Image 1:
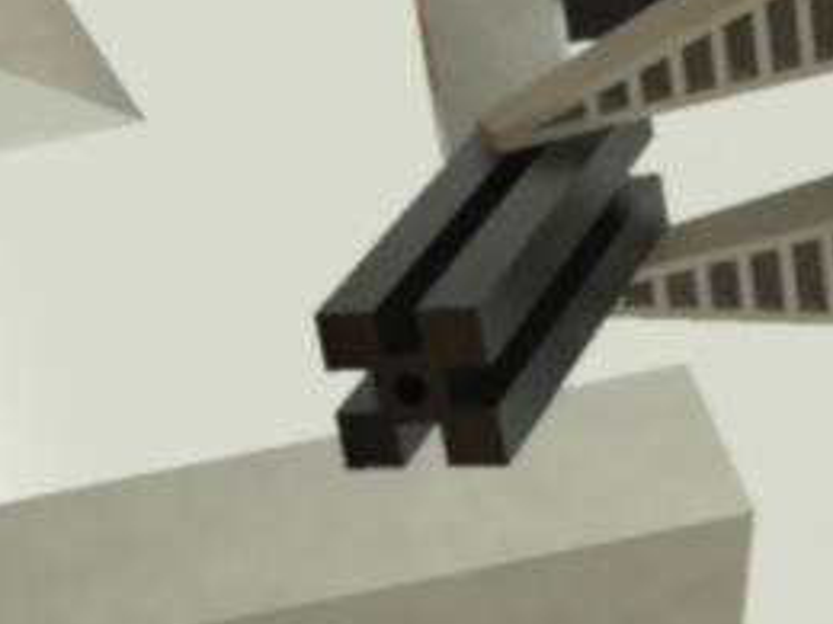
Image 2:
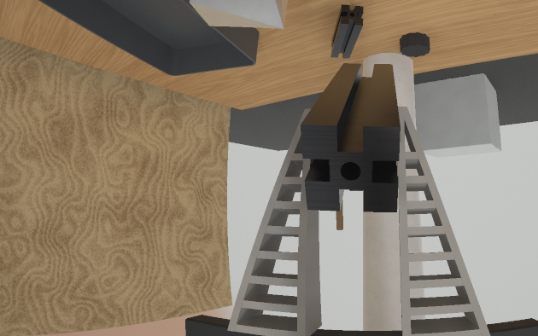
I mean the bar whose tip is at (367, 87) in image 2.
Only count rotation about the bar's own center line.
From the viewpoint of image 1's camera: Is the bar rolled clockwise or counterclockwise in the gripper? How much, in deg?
Counterclockwise, 3 deg

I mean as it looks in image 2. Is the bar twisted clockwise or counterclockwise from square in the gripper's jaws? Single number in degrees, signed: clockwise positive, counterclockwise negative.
3

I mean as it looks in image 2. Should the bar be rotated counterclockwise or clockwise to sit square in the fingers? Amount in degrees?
Counterclockwise, 3 deg
